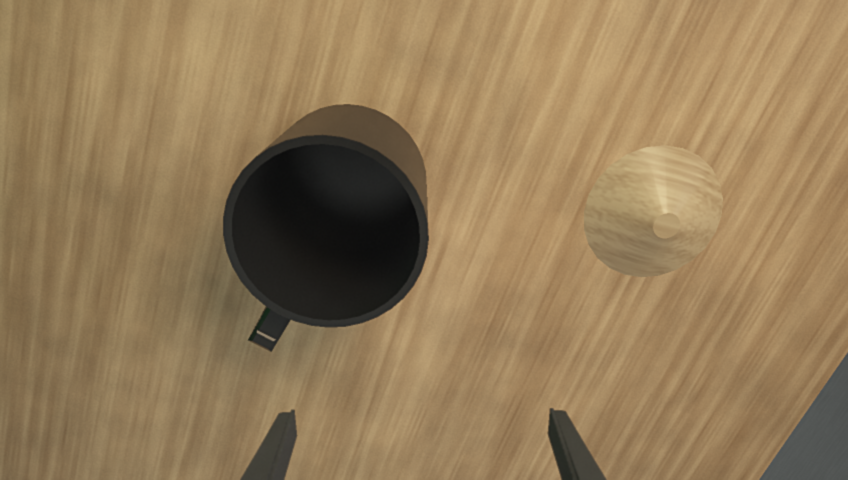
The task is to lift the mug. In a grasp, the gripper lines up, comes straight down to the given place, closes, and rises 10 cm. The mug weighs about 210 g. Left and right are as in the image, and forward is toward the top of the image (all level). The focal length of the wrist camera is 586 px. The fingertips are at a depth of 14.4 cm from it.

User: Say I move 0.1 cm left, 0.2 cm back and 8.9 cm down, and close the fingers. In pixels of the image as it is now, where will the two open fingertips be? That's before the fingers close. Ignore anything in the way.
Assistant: (339, 278) and (499, 277)

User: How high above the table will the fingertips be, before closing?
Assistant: 9.3 cm

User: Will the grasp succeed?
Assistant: No.

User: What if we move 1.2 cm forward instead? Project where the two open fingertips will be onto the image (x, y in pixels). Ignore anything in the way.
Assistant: (292, 379) and (552, 377)

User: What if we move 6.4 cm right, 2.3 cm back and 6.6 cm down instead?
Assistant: (513, 358) and (682, 357)

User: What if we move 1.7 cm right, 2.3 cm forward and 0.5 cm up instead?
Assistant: (359, 354) and (637, 352)

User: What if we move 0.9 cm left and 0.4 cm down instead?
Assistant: (262, 411) and (507, 409)

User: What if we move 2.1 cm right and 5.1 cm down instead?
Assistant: (391, 320) and (580, 319)

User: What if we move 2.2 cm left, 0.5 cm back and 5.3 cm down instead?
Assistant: (262, 331) and (448, 330)
